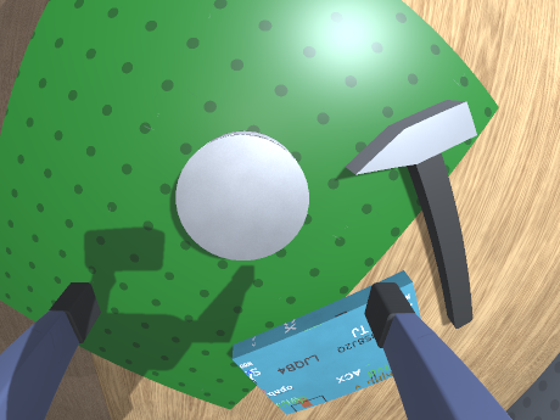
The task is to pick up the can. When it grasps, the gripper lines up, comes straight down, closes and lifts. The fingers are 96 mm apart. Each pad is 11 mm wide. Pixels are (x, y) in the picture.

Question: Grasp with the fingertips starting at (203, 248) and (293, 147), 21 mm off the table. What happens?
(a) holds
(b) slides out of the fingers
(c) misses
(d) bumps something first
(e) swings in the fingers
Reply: a
